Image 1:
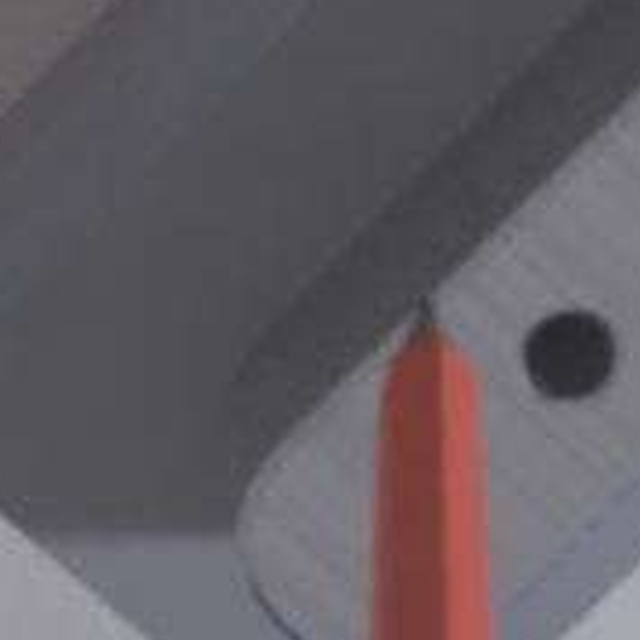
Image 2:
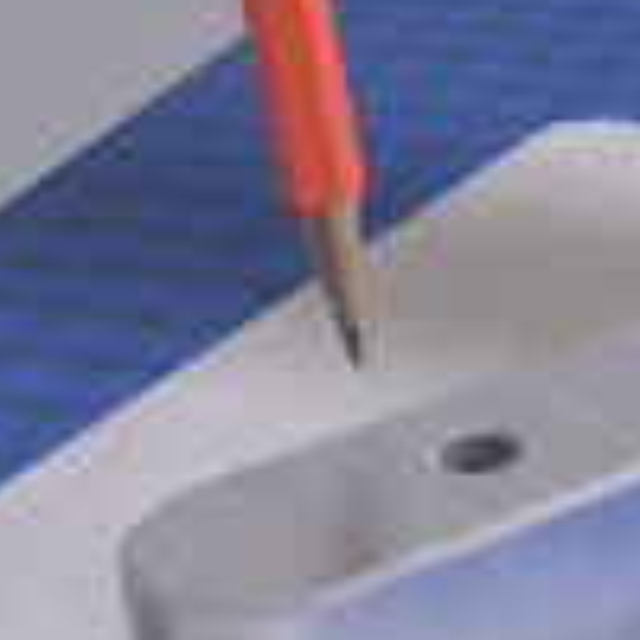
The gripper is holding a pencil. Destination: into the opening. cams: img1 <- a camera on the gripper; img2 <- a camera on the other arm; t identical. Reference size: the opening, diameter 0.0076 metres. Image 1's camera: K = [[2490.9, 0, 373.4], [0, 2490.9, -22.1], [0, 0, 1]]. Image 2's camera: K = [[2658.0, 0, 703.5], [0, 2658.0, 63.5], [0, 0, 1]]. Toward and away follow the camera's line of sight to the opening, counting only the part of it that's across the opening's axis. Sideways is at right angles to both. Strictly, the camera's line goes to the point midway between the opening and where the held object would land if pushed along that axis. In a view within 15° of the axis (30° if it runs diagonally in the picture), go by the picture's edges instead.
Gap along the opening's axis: 4.2 mm
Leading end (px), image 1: (427, 303)
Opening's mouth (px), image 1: (570, 359)
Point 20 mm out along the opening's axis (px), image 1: (615, 460)
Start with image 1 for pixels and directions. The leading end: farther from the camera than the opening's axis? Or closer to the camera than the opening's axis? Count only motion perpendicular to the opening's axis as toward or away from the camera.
Closer
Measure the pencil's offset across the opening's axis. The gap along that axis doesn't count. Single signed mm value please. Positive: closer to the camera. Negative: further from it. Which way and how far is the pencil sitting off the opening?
10.3
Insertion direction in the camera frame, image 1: [-0.08, -0.21, 0.97]
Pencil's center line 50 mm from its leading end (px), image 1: (430, 607)
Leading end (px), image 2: (358, 366)
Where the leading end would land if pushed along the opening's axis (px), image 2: (361, 409)
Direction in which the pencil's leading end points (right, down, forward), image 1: [0.02, -0.22, 0.97]
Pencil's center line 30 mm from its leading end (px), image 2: (295, 51)
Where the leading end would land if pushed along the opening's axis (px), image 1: (421, 285)
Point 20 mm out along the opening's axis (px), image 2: (463, 236)
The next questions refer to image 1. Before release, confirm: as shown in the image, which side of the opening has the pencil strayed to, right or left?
Left
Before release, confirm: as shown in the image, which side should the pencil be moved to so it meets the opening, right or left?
Right
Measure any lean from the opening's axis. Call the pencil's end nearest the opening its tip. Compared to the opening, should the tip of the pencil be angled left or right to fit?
Left.
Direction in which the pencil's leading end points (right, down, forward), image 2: [0.14, 0.93, 0.33]
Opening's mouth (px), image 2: (478, 448)
